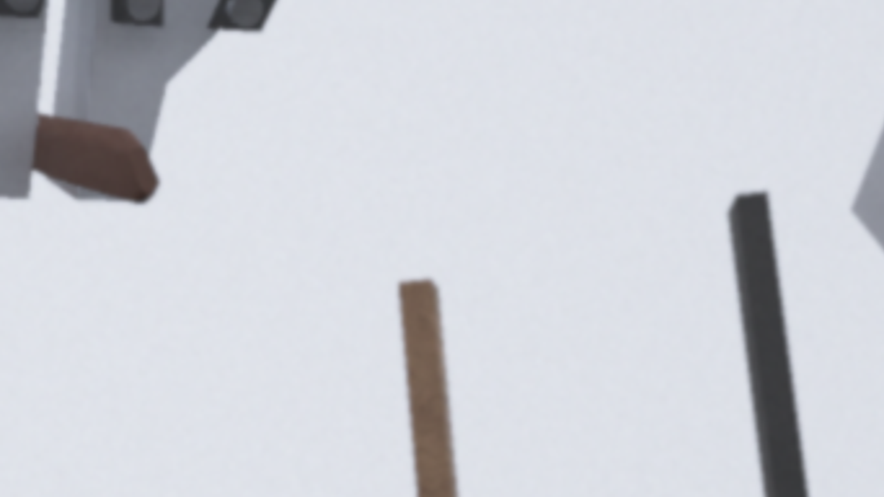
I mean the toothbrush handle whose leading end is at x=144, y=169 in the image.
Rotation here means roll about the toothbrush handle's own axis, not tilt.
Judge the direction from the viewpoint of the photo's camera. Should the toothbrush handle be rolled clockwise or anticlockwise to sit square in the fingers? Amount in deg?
clockwise, 29.3°
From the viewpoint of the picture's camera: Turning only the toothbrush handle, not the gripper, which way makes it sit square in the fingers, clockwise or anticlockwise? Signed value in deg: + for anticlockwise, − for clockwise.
-29.3
